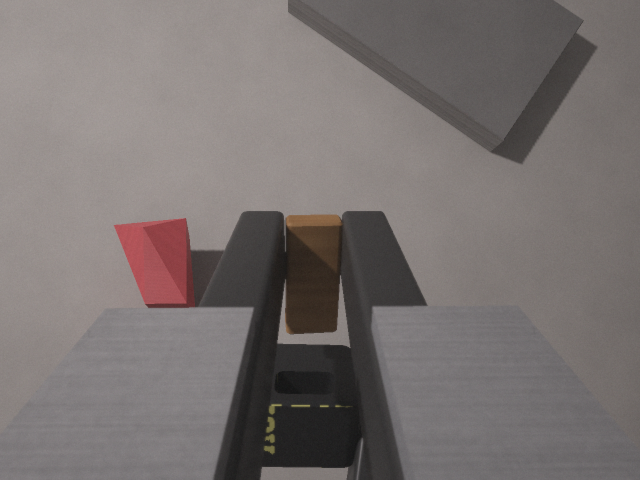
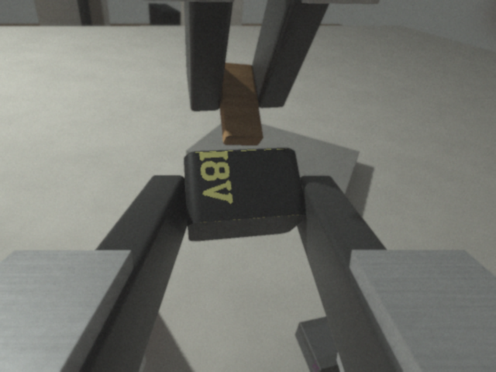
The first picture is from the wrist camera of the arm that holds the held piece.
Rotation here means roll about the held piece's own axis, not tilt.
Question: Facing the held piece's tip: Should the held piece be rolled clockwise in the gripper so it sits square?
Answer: No
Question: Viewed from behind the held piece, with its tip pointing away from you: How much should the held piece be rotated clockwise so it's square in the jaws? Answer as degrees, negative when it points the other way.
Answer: 7
